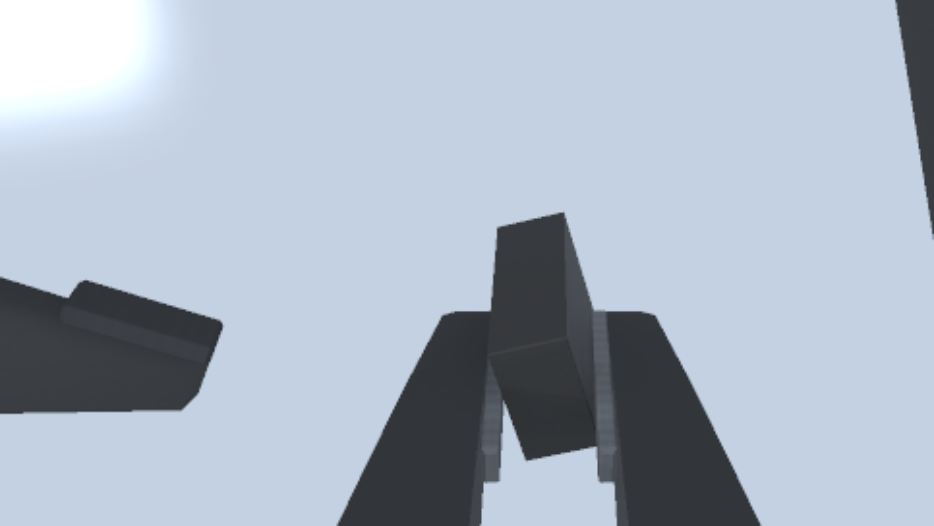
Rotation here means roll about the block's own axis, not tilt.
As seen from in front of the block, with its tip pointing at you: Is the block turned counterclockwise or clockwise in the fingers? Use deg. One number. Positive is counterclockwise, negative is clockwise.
-15

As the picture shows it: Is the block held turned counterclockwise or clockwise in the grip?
Counterclockwise
